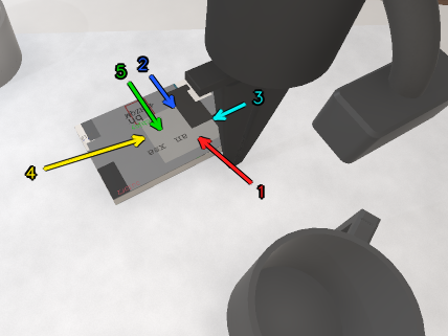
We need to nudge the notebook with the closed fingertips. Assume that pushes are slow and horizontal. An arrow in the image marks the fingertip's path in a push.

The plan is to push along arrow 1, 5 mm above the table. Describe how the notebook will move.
It slides, and turns counterclockwise by about 5° (seen from above).
